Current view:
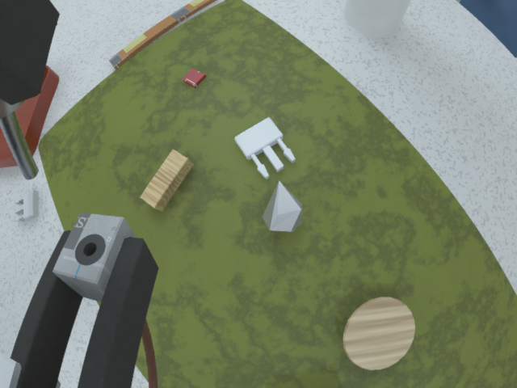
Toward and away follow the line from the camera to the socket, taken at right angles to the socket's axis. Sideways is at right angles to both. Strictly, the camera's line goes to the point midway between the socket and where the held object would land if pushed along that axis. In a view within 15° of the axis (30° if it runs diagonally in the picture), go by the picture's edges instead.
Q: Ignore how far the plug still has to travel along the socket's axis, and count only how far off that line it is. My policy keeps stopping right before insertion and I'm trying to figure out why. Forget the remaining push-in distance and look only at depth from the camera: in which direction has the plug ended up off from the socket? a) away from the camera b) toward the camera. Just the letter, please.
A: a
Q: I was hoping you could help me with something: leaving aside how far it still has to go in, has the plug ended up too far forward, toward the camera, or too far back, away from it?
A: back
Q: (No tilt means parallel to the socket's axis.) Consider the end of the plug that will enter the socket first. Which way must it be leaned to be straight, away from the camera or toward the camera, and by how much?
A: Toward the camera, 7°
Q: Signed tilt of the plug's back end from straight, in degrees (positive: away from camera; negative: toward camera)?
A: -7°
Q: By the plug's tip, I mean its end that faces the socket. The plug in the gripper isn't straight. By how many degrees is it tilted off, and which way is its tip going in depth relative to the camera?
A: 7°, tip away from the camera
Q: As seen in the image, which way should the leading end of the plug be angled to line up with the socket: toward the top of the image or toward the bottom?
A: top
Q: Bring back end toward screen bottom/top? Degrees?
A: Toward screen bottom, 6°
